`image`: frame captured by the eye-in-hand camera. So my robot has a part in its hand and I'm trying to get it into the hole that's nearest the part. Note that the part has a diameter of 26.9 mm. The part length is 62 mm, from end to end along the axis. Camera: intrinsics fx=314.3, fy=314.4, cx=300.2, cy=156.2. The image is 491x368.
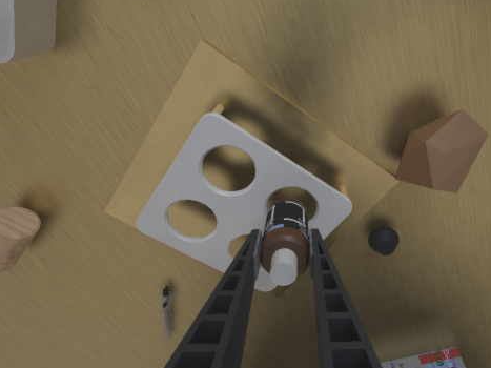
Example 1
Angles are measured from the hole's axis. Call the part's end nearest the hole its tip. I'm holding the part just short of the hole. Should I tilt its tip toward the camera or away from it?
Toward the camera.
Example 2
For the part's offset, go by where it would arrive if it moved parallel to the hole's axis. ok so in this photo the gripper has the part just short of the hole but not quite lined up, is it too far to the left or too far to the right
too far to the left
